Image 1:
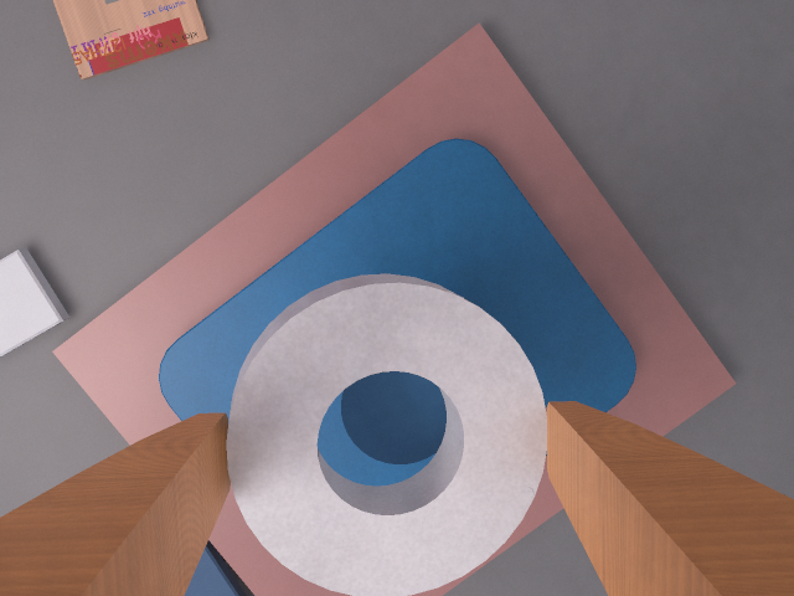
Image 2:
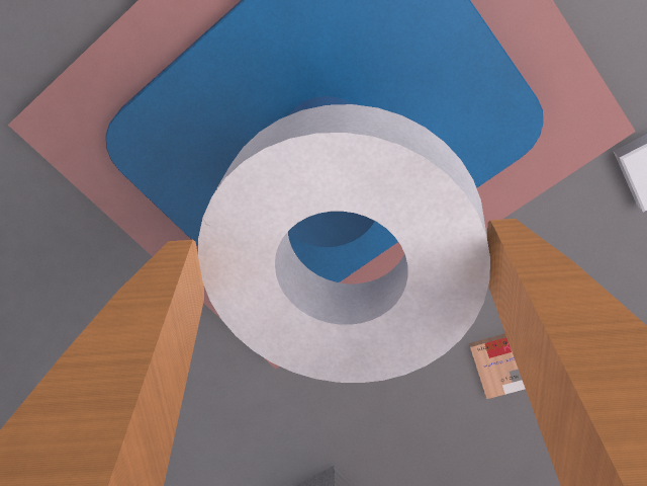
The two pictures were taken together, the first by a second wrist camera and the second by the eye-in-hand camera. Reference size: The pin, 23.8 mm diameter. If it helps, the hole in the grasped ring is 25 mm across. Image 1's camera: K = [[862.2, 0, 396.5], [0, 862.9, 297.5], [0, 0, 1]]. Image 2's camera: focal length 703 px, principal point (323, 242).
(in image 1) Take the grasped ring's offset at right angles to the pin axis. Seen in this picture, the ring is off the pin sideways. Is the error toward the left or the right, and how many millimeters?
Toward the left, 4.1 mm
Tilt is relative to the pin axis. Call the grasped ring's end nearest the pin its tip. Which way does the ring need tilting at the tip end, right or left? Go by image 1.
Right
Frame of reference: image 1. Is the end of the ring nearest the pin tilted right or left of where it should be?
left
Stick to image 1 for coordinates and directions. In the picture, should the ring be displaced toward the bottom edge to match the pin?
Yes
